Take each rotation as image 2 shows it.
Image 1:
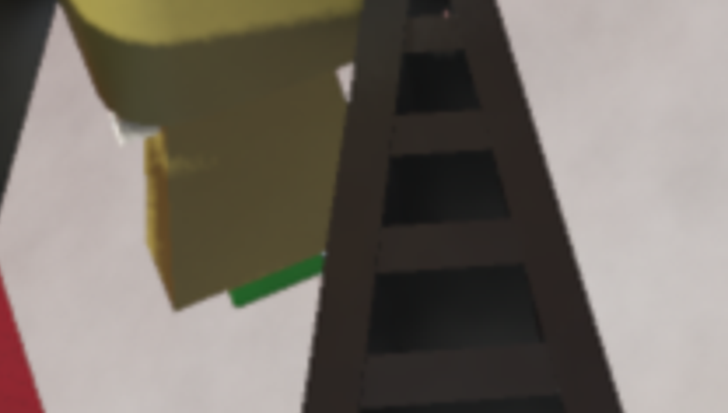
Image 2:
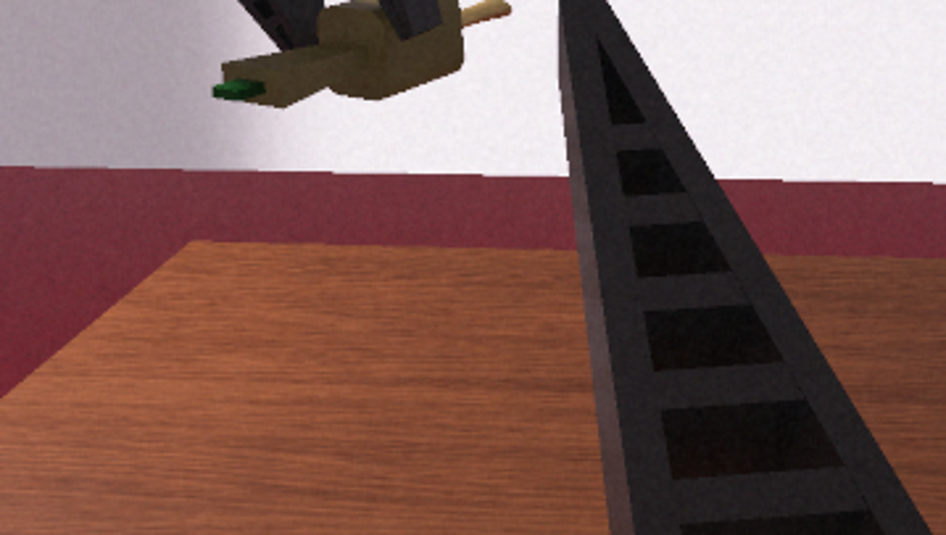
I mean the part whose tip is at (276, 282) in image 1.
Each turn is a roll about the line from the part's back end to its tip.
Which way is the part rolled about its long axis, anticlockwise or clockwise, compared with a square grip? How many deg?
clockwise, 28°
